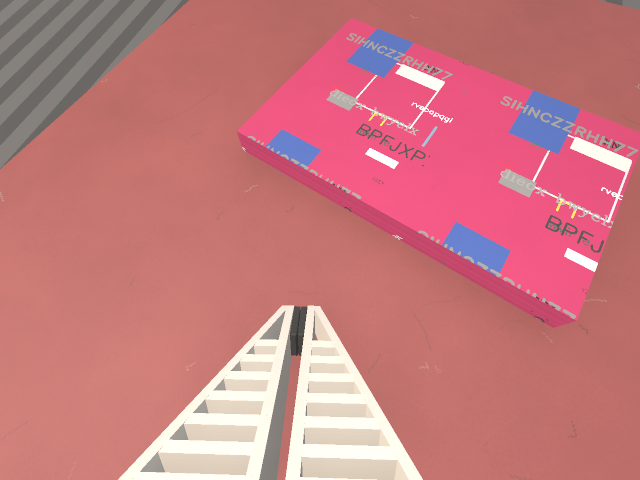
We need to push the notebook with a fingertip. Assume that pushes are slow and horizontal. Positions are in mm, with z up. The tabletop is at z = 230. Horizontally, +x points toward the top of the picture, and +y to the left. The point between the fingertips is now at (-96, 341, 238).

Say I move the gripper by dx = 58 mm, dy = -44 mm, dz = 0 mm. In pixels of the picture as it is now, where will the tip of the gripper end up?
(406, 180)

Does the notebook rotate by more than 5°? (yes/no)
no
